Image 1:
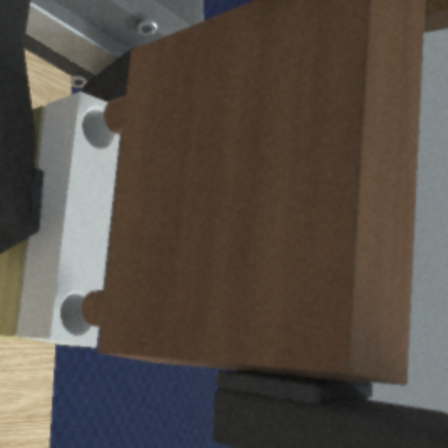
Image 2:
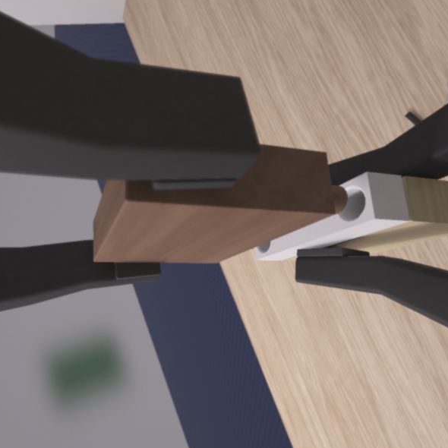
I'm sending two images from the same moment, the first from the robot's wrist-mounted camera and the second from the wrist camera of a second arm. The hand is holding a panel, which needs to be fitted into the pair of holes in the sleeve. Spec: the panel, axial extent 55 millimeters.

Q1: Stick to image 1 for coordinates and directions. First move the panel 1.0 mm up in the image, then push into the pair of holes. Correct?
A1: Not yet. That move goes the wrong way. Shift the panel 1.0 mm down in the image. Then guide it straight in.
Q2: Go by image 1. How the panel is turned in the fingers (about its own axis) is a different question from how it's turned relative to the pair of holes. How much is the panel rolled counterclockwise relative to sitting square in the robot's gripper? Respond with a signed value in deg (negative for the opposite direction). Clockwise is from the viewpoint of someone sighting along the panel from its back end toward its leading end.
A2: -7.3
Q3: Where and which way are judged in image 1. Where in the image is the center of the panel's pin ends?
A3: [104, 211]
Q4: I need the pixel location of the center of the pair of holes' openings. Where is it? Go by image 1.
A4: [88, 218]
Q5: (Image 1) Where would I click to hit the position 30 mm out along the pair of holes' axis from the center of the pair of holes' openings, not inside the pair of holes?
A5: [209, 201]
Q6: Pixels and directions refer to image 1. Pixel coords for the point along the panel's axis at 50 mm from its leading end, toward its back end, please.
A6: [355, 173]
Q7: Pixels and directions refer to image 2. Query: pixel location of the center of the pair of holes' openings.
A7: [299, 225]
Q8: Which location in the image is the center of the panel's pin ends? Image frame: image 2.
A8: [288, 223]
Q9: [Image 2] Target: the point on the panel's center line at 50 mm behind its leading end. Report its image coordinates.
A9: [122, 214]
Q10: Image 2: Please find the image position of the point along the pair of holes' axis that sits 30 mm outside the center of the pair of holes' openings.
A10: [209, 221]
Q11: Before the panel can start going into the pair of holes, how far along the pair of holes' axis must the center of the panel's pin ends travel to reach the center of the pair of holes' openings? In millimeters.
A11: 4.8 mm
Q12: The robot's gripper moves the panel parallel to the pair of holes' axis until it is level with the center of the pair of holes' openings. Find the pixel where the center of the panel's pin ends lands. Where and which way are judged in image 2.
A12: [301, 224]
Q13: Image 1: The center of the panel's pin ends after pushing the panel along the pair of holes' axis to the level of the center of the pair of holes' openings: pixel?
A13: [87, 213]
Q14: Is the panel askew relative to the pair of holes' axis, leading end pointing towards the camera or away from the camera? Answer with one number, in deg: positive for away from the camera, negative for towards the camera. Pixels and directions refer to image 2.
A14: 0.0
